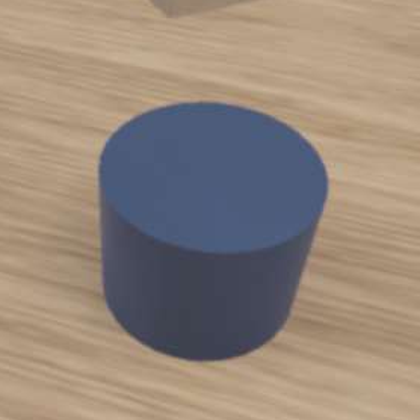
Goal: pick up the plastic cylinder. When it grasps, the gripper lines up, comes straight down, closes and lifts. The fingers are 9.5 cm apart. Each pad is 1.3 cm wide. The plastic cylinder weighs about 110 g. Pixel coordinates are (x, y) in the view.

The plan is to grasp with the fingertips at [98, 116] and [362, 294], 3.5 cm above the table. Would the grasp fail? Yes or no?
No
